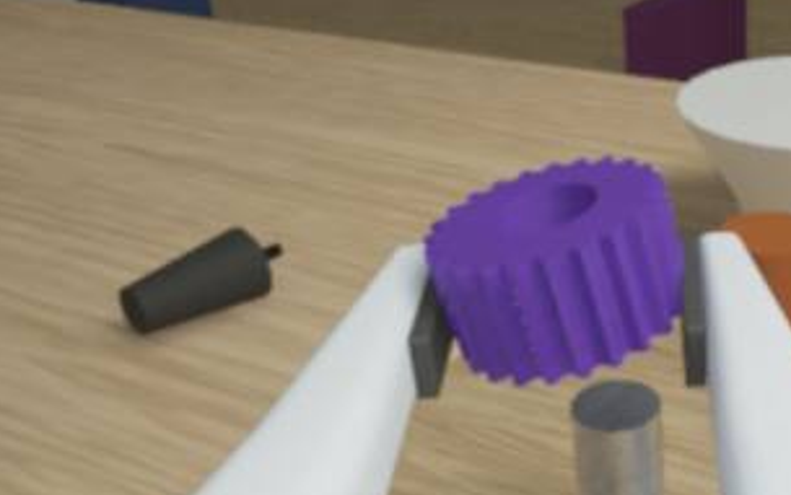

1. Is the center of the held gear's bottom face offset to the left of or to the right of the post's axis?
Left
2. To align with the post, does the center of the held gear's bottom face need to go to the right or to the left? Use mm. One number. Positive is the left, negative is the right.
-3.6
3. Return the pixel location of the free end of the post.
(615, 404)
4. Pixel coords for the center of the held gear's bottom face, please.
(576, 316)
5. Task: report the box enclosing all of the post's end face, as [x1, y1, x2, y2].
[570, 379, 661, 432]
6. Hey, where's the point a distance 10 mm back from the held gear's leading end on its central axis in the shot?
(551, 235)
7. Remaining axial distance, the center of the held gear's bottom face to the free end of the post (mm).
11.8 mm
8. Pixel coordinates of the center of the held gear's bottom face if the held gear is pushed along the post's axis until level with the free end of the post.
(583, 407)
